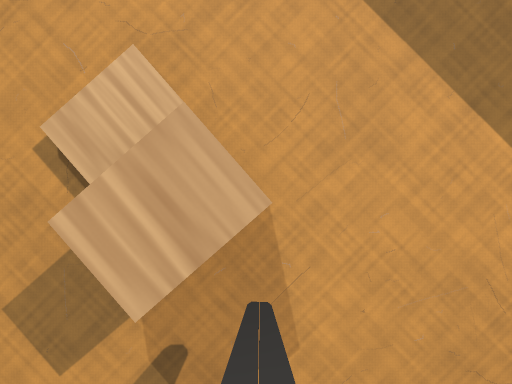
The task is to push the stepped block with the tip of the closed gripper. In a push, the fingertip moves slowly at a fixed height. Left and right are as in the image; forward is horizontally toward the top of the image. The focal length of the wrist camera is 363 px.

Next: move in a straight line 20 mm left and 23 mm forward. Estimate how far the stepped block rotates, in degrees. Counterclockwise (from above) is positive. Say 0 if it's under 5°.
0

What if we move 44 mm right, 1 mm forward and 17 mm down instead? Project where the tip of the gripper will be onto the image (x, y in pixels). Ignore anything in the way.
(376, 289)
